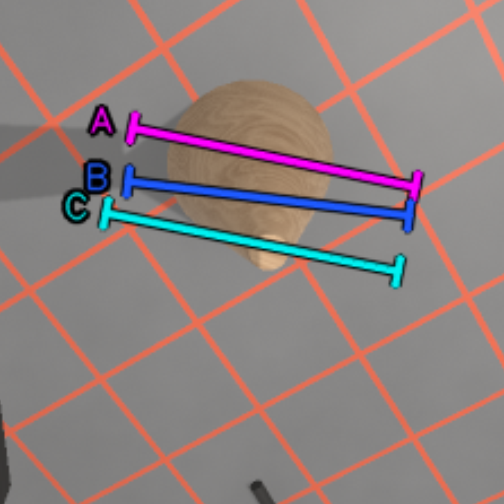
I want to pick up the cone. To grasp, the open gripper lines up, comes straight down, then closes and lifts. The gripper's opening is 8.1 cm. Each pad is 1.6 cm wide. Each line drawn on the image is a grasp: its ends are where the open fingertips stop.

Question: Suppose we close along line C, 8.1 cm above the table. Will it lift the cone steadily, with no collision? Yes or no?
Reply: Yes
